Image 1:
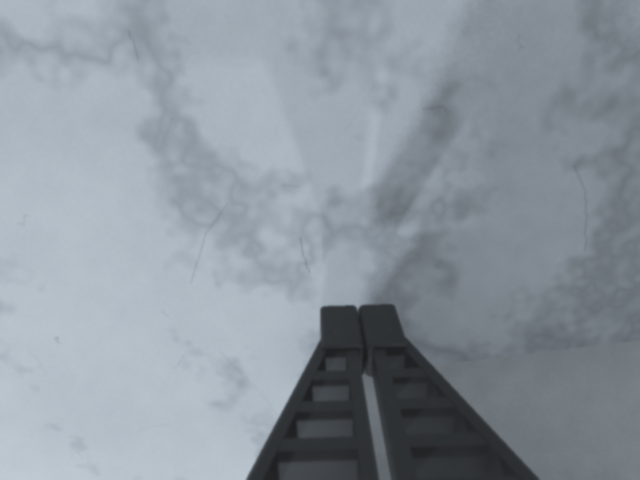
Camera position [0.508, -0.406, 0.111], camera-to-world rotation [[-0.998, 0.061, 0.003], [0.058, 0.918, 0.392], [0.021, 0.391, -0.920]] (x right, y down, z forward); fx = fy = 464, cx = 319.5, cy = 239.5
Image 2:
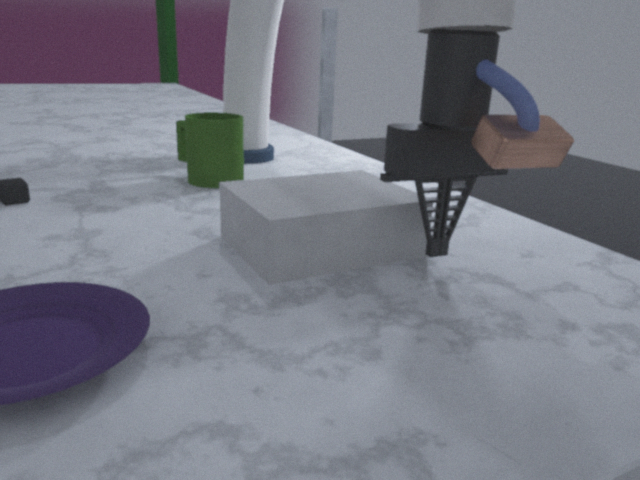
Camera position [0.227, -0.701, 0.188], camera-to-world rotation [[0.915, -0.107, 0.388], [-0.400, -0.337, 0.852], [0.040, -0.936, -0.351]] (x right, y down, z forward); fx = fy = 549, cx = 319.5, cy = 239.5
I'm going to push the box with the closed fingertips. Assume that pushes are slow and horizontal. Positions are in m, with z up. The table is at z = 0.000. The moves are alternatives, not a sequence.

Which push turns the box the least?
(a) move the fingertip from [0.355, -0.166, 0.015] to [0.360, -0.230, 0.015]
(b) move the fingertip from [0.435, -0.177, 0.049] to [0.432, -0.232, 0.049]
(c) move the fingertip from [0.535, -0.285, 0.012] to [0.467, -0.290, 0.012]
(b)
